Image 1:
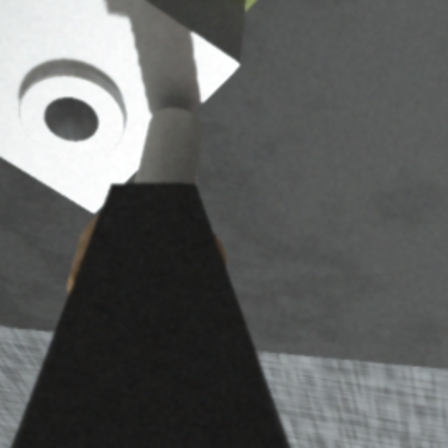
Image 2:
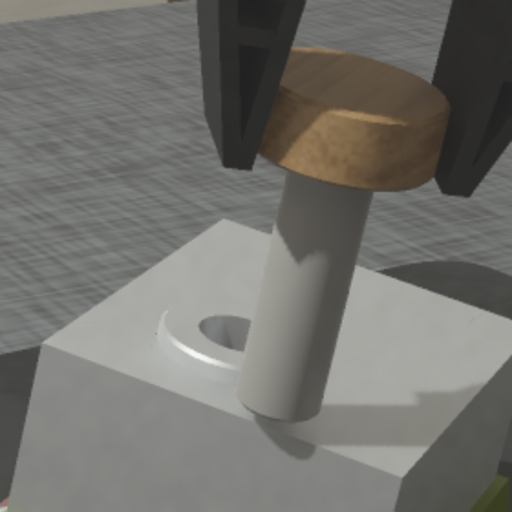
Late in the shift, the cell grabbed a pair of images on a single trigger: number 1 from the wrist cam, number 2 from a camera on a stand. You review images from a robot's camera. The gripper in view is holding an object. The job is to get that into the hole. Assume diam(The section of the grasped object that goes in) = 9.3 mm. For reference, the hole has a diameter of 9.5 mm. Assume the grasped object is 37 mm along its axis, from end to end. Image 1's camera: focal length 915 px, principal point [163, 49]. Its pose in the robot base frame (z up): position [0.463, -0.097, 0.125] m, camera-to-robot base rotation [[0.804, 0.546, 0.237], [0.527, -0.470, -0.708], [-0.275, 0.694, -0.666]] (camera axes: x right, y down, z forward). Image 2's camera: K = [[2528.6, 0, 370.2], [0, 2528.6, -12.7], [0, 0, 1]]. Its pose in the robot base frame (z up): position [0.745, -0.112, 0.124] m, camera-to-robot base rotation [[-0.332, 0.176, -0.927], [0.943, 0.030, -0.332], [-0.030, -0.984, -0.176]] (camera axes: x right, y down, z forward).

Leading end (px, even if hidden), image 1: [175, 128]
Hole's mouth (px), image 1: [71, 119]
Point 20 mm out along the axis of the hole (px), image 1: [43, 201]
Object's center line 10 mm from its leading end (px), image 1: [168, 167]
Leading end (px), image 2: [276, 404]
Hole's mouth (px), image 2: [240, 333]
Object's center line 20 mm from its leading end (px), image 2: [318, 232]
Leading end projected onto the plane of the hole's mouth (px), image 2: [276, 406]
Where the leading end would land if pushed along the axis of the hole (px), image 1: [175, 127]
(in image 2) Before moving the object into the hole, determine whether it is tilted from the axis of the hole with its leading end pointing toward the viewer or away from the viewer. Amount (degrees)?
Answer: 0.0 degrees
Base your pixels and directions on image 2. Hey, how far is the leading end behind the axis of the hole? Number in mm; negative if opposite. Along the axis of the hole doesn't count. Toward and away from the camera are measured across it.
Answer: -17
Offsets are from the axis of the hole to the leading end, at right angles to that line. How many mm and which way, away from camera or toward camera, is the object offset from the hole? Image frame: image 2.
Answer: 17 mm toward the camera.
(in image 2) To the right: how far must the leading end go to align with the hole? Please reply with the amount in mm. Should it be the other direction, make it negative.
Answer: -6
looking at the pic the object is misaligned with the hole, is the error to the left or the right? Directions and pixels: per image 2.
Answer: to the right
